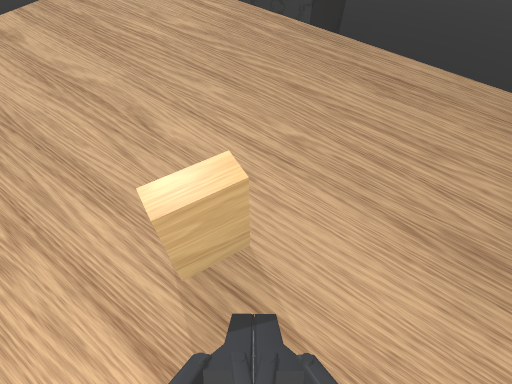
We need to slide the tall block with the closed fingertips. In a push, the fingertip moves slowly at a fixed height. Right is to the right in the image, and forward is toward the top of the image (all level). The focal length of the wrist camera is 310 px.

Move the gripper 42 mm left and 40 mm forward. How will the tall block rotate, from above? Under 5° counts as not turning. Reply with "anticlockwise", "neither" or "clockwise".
clockwise
